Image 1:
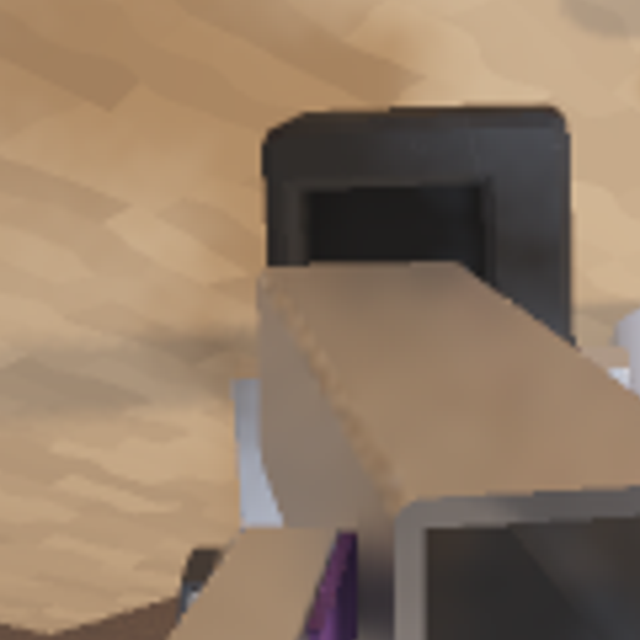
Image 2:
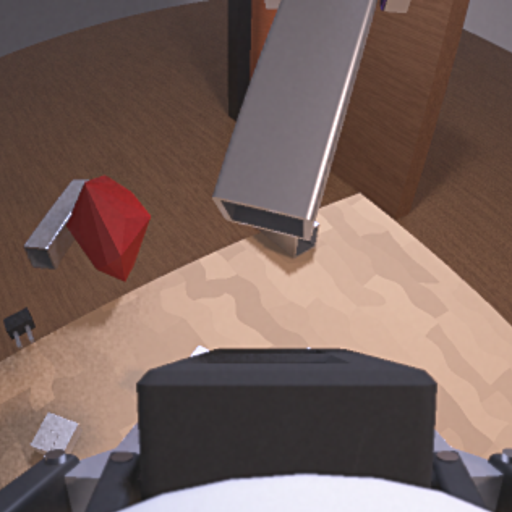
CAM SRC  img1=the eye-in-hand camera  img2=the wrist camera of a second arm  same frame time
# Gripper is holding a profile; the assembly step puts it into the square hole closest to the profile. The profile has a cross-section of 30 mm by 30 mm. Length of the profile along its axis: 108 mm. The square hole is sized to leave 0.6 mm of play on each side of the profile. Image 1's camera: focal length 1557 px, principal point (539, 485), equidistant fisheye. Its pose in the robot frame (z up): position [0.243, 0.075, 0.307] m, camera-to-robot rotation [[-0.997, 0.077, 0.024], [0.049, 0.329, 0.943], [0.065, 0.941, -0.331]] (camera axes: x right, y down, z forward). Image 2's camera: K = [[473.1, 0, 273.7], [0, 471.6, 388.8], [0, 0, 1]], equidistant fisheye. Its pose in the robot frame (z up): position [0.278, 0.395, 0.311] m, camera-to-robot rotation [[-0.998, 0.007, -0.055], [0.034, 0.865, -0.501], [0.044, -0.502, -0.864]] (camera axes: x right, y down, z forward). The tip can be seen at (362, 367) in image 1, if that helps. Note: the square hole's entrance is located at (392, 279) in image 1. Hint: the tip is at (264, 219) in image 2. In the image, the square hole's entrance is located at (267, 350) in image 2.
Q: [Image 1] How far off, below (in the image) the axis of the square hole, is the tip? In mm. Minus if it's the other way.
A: +5

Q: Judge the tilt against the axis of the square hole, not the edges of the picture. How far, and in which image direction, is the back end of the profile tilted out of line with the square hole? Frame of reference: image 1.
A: 15.4° to the right

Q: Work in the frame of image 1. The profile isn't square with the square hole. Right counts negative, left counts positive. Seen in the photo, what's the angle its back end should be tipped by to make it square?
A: 15.4°

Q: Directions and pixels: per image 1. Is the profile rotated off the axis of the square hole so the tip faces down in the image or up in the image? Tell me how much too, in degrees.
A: Down, 0.3°
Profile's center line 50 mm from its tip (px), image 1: (432, 464)
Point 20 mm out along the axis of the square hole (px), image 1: (381, 302)
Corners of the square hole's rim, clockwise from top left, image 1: (295, 191), (482, 184), (488, 367), (306, 372)
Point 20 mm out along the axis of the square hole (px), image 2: (267, 288)
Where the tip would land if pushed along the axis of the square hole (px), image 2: (264, 351)
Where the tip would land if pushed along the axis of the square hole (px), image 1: (389, 309)
